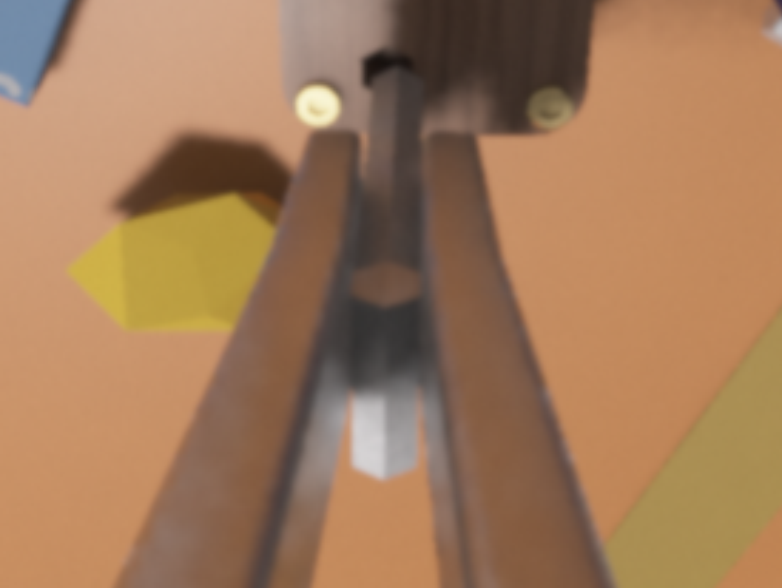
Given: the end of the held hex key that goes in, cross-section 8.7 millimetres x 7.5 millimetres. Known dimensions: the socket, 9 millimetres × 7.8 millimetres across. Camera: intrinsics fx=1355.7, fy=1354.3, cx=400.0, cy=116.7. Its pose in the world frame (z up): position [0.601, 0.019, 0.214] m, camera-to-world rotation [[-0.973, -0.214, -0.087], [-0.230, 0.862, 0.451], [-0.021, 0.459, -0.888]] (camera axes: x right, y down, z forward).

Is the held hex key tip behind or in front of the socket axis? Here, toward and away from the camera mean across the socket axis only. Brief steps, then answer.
Tip at (397, 91), socket at (386, 72)
Gap along the axis ≈ 0.2 mm
Pushed straight in, it lands at (397, 90)
Its miss has a component of 17.6 px away from the viewer
Scale that way ≈ 6.09 px/mm
Offset = 17.6 / 6.09 = 2.9 mm
=> Behind
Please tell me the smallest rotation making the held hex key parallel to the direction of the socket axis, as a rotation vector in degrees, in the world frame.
[0, 0, 0]
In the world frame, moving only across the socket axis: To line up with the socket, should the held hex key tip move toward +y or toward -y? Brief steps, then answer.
Move to the right ≈ -1.8 mm, along [-0.98, -0.17, 0.00]
Move away from the viewer ≈ -2.9 mm, along [-0.17, 0.98, 0.00]
y: -1.8 × -0.17 + -2.9 × 0.98 = -2.5 mm
=> -y
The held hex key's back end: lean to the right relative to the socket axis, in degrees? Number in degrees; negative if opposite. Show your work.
Tip at (397, 91)
50 mm back along its center line: (387, 282)
If it were straight, that would be at (387, 282)
The difference has a component of 0.0 px to the right
At about 8.67 px/mm, that's 0.0 / 8.67 = 0.0 mm
Its back end leans asin(0.0 / 50) = 0° that way
=> 0
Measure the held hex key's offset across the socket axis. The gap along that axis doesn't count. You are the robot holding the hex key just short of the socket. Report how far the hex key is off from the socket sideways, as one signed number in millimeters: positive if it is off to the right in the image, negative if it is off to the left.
+1.8 mm
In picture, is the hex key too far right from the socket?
Yes
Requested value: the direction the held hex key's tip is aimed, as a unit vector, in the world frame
[0.00, 0.00, -1.00]
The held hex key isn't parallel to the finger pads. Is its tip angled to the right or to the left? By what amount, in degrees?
0°
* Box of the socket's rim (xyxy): [360, 46, 413, 98]
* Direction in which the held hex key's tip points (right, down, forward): [0.02, -0.46, 0.89]
